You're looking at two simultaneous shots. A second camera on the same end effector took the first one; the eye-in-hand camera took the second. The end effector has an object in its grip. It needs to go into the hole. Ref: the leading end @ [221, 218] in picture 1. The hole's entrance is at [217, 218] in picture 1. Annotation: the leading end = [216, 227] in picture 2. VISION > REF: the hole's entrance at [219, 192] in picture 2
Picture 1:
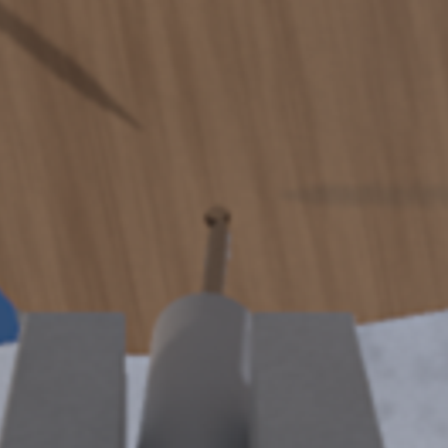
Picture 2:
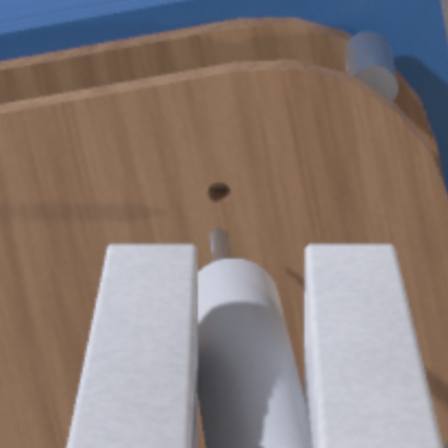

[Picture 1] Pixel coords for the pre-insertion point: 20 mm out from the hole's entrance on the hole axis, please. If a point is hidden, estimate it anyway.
[222, 318]

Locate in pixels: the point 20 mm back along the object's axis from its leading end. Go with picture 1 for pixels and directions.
[207, 341]

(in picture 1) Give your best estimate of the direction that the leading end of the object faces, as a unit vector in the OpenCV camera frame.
[0.08, -0.40, 0.91]

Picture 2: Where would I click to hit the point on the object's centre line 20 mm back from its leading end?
[231, 303]

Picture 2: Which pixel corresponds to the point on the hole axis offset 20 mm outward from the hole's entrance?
[218, 282]

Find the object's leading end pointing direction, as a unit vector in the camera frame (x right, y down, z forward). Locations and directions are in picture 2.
[-0.07, -0.23, 0.97]

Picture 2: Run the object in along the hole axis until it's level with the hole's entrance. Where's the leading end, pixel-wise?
[217, 209]

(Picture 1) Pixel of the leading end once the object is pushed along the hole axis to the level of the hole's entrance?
[220, 199]

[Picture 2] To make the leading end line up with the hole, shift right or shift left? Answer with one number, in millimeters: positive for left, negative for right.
-0.2

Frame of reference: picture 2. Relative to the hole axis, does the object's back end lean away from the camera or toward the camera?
Toward

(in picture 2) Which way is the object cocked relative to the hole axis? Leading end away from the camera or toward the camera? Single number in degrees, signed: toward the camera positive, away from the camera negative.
-5.2

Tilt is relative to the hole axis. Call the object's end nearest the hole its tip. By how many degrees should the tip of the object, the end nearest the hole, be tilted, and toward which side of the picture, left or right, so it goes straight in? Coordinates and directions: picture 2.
4.2° to the right

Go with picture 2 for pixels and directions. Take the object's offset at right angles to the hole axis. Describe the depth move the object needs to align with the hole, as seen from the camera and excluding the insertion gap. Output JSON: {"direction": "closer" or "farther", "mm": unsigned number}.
{"direction": "closer", "mm": 1.8}

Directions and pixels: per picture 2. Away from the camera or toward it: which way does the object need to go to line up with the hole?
toward

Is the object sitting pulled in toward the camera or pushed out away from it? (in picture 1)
Pulled in toward the camera, 1.8 mm.

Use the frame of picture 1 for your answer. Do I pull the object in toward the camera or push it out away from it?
Push it out away from the camera, 1.8 mm.
